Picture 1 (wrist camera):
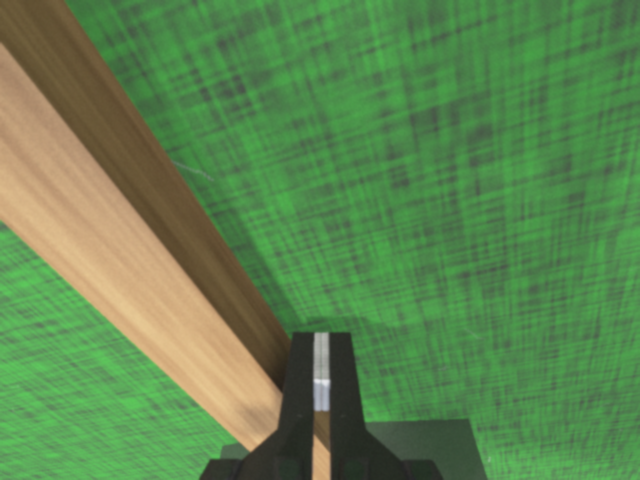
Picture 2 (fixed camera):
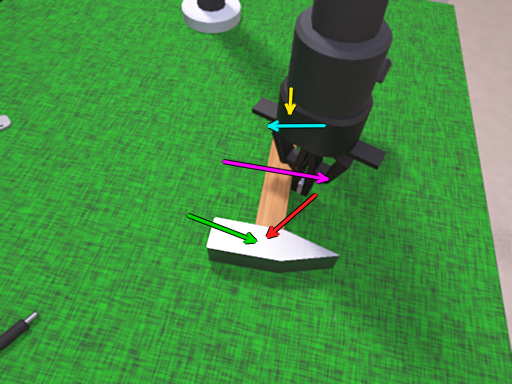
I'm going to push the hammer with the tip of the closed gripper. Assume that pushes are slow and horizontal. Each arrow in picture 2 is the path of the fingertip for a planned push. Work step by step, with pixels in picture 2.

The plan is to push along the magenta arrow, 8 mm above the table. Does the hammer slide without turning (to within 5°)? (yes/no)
Center of mass: [263, 237]
Path: [224, 161] to [326, 179]
Looking along the push, its line passes 87 mm left of the center of mass.
Pushing on the left turns it clockwise.
Answer: no
